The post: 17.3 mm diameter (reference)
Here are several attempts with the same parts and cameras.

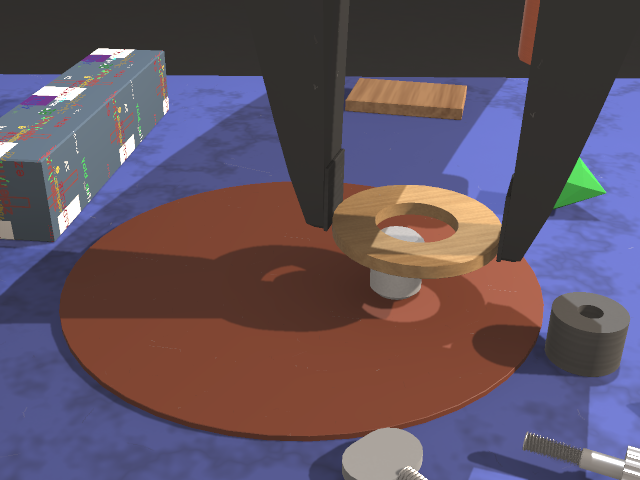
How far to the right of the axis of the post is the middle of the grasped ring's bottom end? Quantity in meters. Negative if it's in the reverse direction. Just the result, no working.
+0.006
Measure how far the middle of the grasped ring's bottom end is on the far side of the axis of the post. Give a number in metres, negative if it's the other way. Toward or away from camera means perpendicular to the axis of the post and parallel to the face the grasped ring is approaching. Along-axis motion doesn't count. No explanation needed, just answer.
-0.001
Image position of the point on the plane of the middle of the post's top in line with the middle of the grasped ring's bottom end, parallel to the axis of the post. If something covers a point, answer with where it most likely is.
[415, 238]
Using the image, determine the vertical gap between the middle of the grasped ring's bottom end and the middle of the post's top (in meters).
0.001 m

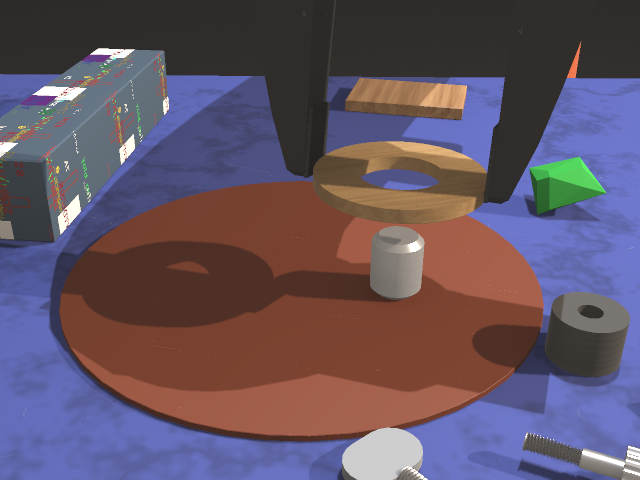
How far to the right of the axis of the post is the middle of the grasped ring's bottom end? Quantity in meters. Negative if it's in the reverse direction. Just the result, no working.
-0.001
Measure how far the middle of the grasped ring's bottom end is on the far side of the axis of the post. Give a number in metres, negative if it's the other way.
-0.003
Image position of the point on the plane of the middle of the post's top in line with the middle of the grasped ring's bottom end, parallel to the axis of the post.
[396, 239]
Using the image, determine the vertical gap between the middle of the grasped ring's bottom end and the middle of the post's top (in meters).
0.019 m

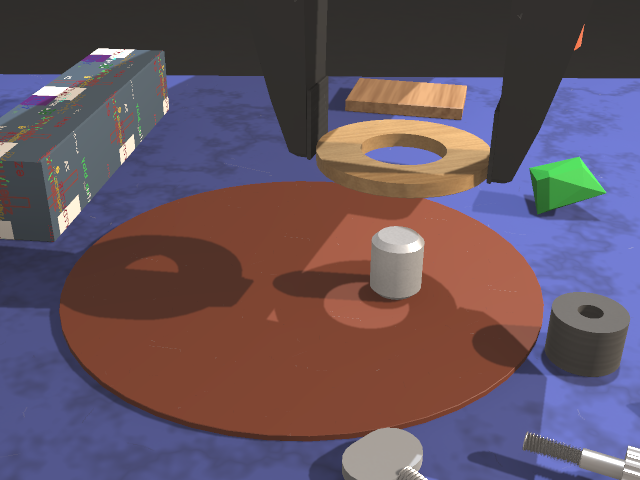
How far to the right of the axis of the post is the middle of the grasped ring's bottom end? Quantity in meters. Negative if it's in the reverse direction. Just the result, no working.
0.000
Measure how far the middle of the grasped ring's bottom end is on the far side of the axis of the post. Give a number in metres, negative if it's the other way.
0.000
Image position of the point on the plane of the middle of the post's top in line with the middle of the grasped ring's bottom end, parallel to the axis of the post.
[398, 235]
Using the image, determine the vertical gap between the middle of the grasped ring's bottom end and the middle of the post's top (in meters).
0.026 m
